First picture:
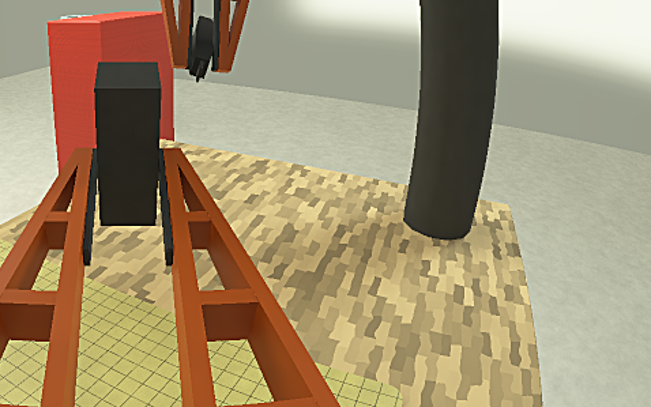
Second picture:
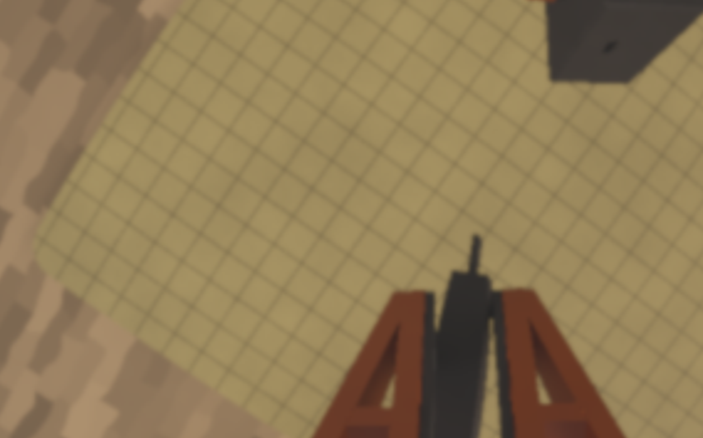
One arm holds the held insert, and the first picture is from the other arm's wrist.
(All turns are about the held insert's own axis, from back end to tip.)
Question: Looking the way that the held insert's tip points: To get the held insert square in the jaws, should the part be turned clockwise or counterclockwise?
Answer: Clockwise
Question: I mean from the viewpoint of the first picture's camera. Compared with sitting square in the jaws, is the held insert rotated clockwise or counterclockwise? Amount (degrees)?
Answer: Clockwise, 7°
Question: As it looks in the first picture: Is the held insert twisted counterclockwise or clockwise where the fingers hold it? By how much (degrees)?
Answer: Clockwise, 7°
